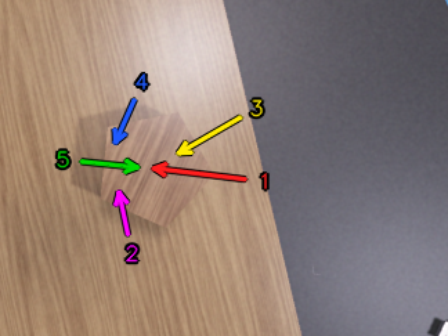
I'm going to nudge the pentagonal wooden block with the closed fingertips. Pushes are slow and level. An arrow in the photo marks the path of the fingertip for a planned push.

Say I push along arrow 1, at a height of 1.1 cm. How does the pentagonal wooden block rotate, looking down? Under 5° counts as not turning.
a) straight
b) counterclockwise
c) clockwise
a
